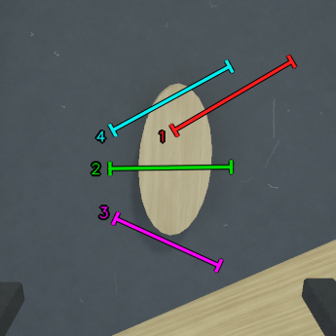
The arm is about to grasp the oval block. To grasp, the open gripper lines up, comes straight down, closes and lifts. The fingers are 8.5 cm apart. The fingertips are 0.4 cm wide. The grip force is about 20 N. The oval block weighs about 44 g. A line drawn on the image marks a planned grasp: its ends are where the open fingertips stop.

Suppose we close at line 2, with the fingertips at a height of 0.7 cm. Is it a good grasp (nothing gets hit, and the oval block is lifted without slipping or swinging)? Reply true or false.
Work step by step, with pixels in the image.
Open fingertips: (110, 168) and (231, 166)
Way in: clear.
The fingers overlap it by 1.2 cm from their tips.
Width at the pads: 4.7 cm
Once gripped, the pads press on it head-on.
Weight: about 44 g
Center of mass: (174, 162), 0.4 cm horizontally from the middle of where it's gripped
The pads can hold that.
Answer: true
